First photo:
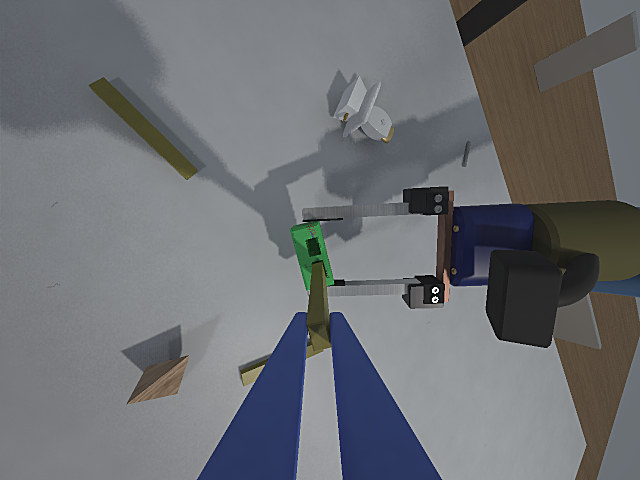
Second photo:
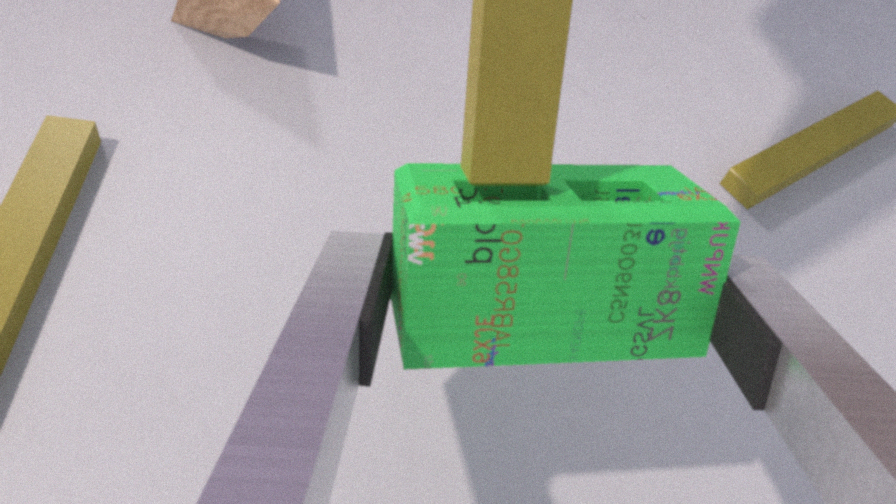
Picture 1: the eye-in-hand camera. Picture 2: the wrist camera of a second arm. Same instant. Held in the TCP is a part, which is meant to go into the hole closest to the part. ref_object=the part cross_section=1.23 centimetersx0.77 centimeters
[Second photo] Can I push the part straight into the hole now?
Yes. It's lined up and straight, so guide it straight in.
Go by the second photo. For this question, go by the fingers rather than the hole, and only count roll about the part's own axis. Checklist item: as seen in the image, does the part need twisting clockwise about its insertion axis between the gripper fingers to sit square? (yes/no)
Yes
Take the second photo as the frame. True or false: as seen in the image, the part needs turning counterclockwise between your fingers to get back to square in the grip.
False
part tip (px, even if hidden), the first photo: [319, 270]
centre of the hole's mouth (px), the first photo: [319, 269]
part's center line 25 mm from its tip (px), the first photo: [319, 281]
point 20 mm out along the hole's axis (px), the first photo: [319, 278]
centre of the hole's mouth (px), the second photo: [502, 189]
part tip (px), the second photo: [503, 177]
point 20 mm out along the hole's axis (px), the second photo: [515, 59]
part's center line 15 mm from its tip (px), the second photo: [513, 80]
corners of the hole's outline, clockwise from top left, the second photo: [453, 179], [537, 179], [554, 200], [463, 200]
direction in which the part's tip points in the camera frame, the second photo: [-0.06, 0.90, 0.43]
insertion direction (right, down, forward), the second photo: [-0.06, 0.90, 0.43]
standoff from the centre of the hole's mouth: 2.0 mm
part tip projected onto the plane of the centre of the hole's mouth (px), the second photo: [502, 189]
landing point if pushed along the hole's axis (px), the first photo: [319, 269]
